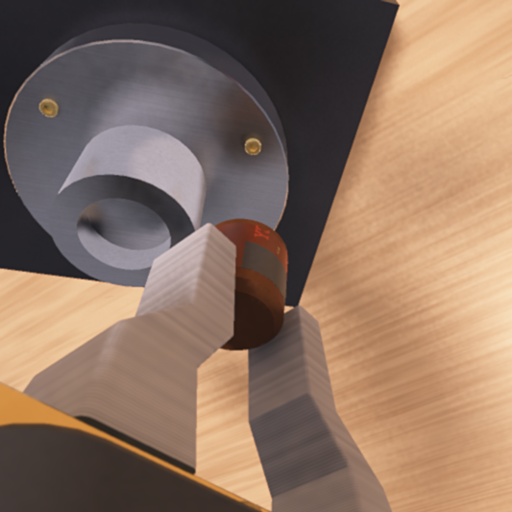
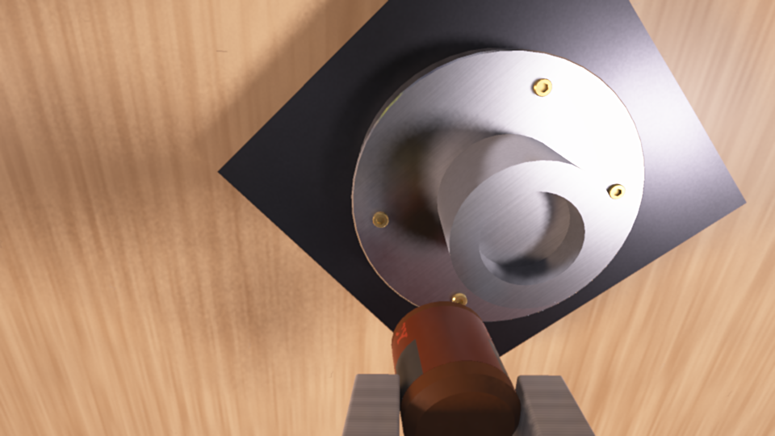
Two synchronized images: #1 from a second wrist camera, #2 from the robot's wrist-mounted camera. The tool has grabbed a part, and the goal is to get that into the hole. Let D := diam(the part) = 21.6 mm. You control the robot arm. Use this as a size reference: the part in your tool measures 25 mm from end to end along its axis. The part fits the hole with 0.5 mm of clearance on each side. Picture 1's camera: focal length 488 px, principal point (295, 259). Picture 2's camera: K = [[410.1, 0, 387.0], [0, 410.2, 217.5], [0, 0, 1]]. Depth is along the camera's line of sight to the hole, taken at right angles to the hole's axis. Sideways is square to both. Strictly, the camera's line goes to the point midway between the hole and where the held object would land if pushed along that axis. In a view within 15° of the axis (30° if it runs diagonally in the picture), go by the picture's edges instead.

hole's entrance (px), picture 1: (124, 236)
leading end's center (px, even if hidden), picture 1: (244, 250)
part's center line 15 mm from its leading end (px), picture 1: (237, 290)
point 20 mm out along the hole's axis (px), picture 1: (104, 292)
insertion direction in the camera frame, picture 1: [-0.04, -0.65, 0.76]
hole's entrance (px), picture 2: (531, 240)
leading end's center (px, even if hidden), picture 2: (437, 335)
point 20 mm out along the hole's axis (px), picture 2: (568, 293)
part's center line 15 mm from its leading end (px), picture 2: (451, 385)
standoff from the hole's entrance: 3.5 mm
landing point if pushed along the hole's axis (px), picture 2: (435, 325)
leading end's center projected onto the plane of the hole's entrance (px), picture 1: (245, 242)
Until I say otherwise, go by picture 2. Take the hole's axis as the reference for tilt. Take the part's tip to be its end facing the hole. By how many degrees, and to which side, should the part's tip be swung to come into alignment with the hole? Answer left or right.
5 degrees, right
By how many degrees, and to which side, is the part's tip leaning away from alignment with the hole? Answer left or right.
5 degrees, left
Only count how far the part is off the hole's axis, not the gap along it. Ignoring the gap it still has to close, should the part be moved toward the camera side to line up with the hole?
Yes
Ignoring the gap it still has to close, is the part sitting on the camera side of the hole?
No
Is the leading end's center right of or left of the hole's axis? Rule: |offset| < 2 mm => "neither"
left
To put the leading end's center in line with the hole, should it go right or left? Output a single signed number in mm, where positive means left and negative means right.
-26.7
